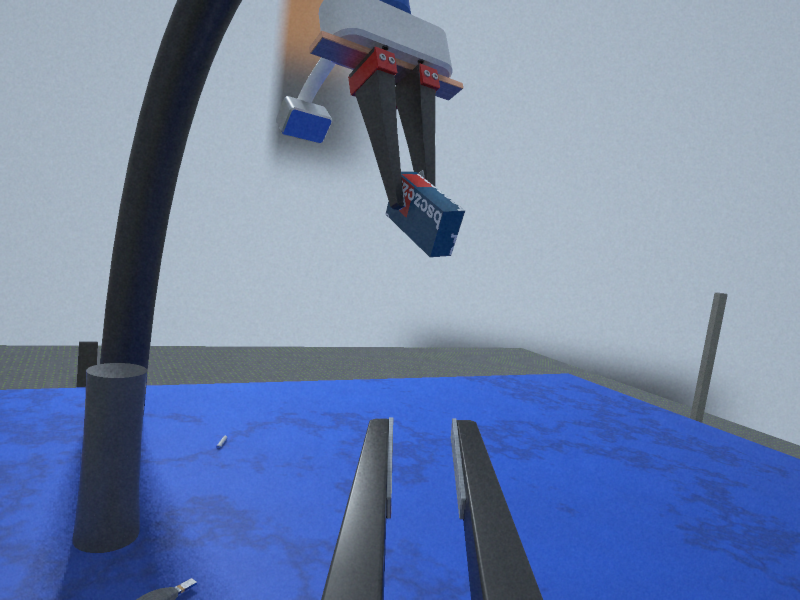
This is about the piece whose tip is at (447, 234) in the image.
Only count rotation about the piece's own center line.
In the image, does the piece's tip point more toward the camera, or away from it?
Toward

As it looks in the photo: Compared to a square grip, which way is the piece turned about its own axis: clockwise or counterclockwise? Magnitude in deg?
Counterclockwise, 9 degrees

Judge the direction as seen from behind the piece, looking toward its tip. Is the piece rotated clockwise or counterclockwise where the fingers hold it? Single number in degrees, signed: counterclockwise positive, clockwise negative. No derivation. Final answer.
-9
